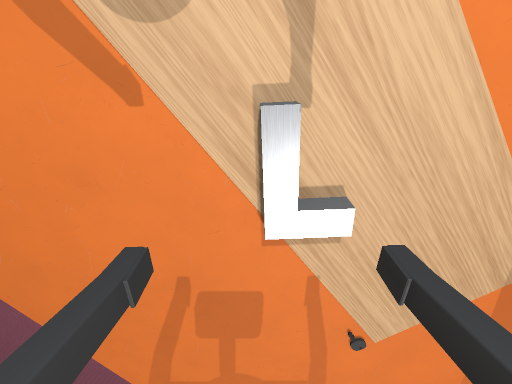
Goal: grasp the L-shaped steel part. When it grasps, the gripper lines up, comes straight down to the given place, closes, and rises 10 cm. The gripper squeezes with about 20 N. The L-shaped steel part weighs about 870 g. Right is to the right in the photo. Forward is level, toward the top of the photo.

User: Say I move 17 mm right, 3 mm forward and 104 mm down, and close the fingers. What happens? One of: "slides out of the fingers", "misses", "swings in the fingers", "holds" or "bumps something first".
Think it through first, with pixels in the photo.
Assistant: Open fingertips: (216, 174) and (343, 174)
Their height above the table: 9 mm
Way in: clear.
The fingers overlap it by 14 mm from their tips.
Width at the pads: 29 mm
Once gripped, the pads press on it head-on.
Weight: about 870 g
Center of mass: (293, 188), 17 mm horizontally from the middle of where it's gripped
The pads can hold that.
Answer: holds

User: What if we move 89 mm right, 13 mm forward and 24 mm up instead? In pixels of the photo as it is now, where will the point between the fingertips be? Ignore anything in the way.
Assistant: (505, 272)

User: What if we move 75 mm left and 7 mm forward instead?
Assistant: (105, 247)
